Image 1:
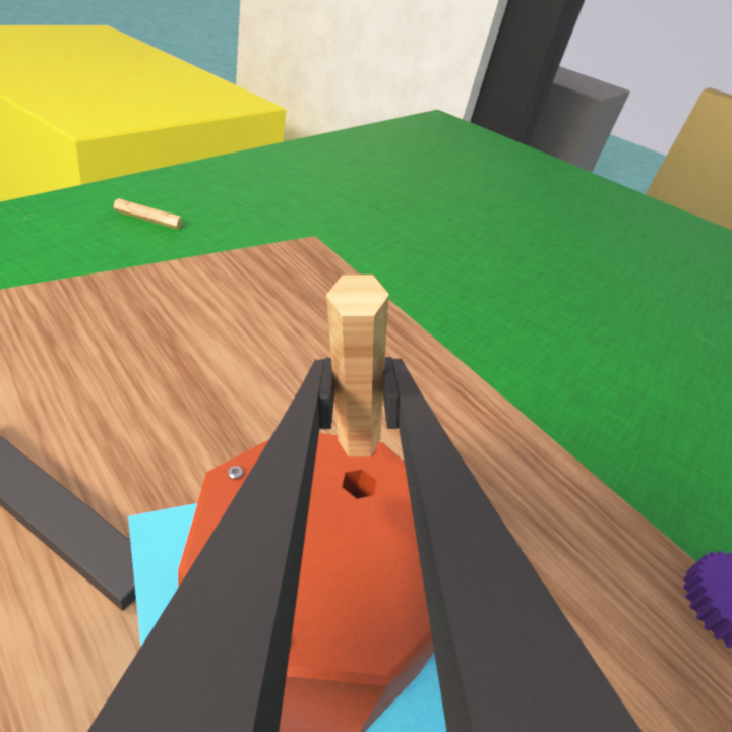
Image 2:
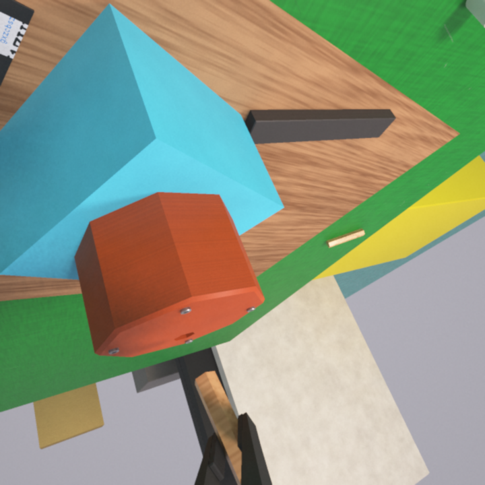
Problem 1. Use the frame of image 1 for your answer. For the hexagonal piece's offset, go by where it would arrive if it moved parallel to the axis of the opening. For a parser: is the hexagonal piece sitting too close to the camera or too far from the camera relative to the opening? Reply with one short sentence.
It is too close to the camera.

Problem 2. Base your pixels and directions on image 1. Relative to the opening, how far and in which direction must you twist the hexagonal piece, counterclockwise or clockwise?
Twist it 19.3° counterclockwise.

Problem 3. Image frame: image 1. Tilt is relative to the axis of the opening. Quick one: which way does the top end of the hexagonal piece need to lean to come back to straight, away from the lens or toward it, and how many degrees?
Away from the lens, 17.8°

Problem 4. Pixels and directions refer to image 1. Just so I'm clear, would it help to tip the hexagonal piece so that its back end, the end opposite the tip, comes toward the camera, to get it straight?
No

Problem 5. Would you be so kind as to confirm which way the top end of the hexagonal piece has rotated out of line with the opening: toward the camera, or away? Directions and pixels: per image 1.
Toward

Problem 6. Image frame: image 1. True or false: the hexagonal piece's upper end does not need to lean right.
false

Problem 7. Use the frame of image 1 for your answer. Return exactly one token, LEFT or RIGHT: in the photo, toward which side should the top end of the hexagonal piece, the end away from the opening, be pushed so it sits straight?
RIGHT

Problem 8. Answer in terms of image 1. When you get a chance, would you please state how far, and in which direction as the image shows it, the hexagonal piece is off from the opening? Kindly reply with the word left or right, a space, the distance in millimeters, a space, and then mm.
left 3.7 mm

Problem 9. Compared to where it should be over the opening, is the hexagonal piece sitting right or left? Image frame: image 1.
left
